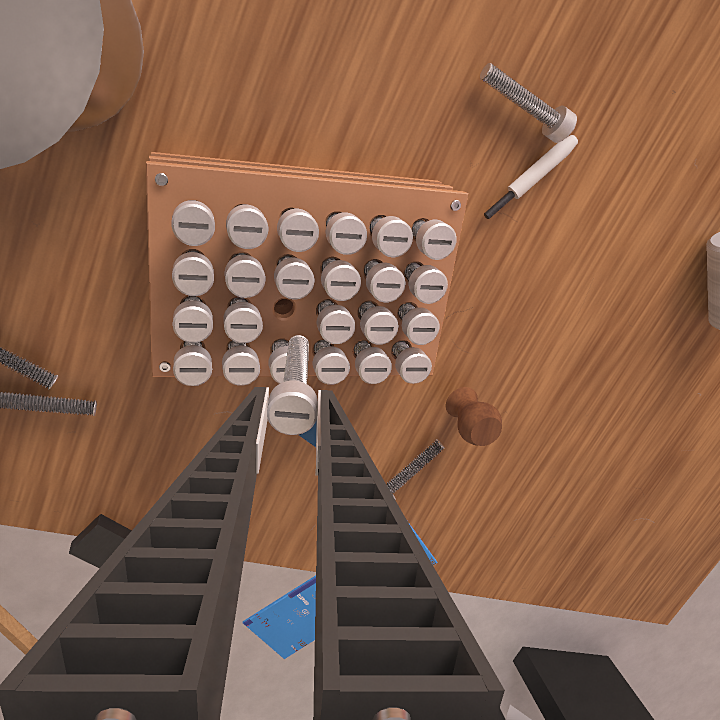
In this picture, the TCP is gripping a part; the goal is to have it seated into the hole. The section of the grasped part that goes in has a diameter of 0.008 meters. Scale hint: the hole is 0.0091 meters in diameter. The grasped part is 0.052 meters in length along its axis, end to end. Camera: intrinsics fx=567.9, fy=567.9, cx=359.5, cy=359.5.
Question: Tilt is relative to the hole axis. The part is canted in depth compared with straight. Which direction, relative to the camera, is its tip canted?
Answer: Away from the camera
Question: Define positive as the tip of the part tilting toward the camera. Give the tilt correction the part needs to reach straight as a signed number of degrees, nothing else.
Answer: 4.1
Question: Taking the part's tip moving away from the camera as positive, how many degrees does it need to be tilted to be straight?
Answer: -4.1°
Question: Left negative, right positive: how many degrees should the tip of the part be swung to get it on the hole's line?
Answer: -10.9°
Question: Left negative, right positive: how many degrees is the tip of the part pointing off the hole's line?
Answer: 10.9°
